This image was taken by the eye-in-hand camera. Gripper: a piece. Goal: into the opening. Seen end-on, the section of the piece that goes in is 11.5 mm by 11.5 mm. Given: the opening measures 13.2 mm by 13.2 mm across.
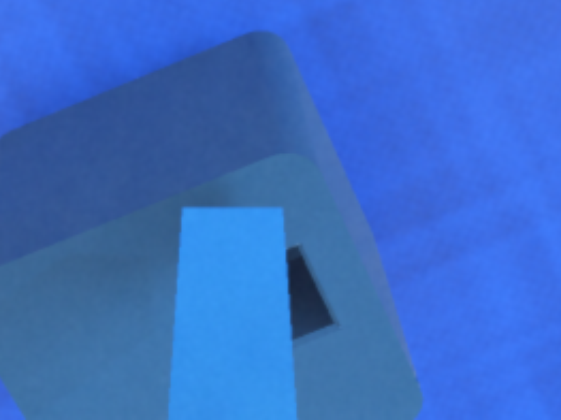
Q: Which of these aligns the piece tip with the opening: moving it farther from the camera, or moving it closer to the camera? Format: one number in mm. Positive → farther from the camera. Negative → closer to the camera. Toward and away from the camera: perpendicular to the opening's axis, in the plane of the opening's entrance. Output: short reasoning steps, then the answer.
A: Tip at (232, 250), opening at (269, 307)
Gap along the axis ≈ 8.5 mm
Pushed straight in, it lands at (227, 209)
Its miss has a component of 102.8 px closer to the camera
Scale that way ≈ 6.74 px/mm
Offset = 102.8 / 6.74 = 15.3 mm
Answer: 15.3
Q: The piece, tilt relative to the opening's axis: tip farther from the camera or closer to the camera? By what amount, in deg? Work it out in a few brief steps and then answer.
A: If it were straight, the piece would be seen about 35° from end-on
It's seen about 36° from end-on
Its tail end leans 36 - 35 = 1° farther from the camera, so its tip points closer to the camera
Answer: Closer, 1°
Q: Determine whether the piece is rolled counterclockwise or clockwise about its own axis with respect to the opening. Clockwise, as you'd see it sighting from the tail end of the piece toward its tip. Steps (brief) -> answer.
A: Across its tip, its midline runs from (183, 250) to (281, 250)
Matched to the opening, that would run from (187, 266) to (278, 233)
So it's rolled about 23° clockwise
Answer: Clockwise
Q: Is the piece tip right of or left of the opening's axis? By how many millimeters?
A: Left, 3.5 mm
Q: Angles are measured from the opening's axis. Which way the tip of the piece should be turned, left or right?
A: It should be turned to the left.
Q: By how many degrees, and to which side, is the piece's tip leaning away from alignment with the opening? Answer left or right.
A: 4 degrees, right
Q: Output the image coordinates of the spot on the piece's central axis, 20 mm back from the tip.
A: (232, 369)
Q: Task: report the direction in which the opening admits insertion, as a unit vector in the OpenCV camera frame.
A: [-0.07, -0.32, 0.94]
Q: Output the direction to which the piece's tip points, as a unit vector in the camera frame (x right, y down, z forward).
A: [0.00, -0.34, 0.94]
